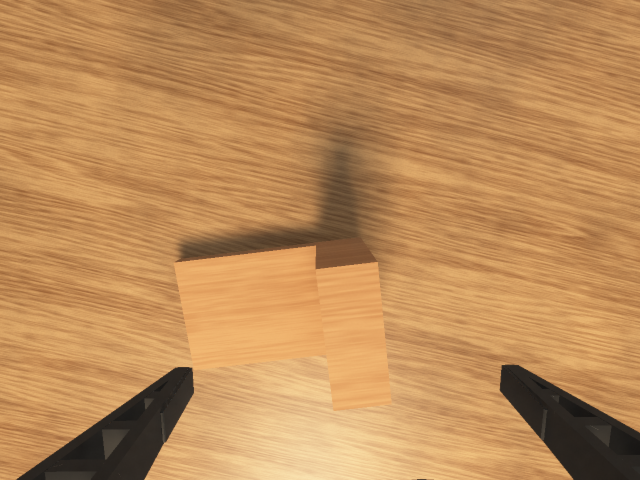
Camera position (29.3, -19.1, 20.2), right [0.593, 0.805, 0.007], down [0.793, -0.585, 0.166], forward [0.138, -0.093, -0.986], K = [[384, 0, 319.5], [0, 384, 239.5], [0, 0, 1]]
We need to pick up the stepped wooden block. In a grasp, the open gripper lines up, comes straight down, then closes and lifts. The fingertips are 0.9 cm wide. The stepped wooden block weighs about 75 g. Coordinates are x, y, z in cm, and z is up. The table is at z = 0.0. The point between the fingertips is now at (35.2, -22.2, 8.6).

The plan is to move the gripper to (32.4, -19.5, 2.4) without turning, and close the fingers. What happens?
A finger catches its edge, and pushes it aside.
